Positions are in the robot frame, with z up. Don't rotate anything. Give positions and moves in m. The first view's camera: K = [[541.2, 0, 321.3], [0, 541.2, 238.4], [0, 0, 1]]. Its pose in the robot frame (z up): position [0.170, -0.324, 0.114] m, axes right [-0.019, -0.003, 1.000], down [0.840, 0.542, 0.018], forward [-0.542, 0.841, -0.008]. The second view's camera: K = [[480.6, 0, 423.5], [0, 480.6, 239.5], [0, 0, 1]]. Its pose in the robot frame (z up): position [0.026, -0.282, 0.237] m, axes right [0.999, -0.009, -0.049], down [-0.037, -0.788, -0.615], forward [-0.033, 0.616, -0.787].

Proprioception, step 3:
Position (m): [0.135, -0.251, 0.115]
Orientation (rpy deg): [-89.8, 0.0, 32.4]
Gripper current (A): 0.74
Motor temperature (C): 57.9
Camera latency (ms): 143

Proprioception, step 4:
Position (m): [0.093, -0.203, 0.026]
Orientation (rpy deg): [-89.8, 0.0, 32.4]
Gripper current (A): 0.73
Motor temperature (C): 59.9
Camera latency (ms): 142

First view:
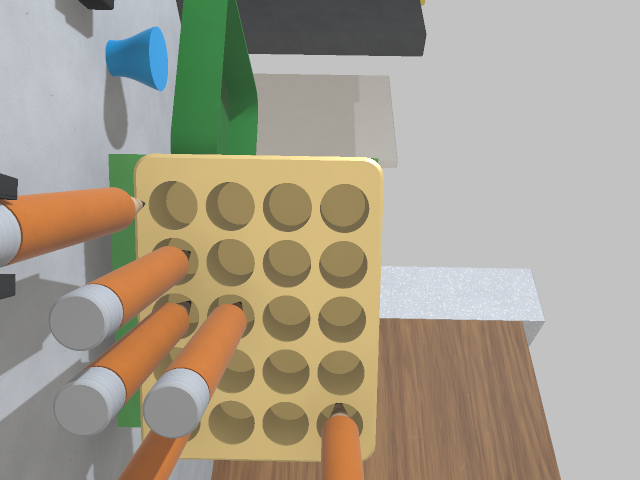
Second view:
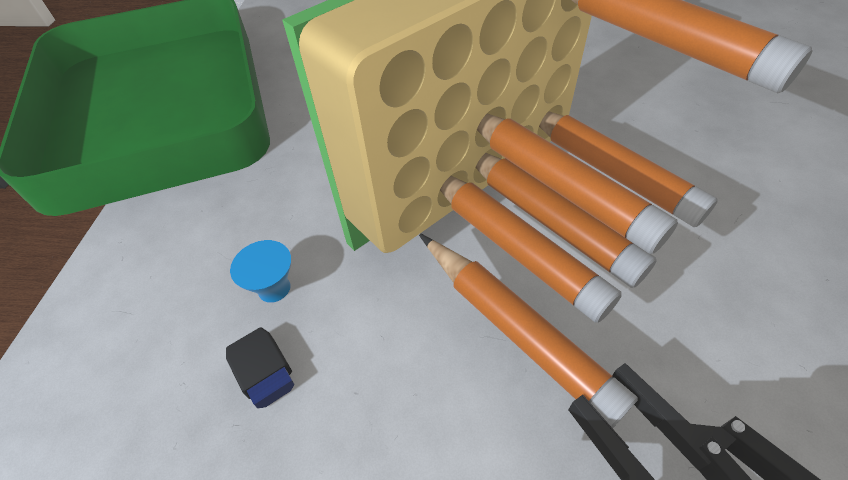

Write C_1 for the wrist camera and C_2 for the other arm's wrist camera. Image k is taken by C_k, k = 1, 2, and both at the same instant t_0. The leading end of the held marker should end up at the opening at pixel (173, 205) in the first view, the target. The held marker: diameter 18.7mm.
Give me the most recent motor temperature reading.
59.9 C

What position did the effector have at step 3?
[0.135, -0.251, 0.115]
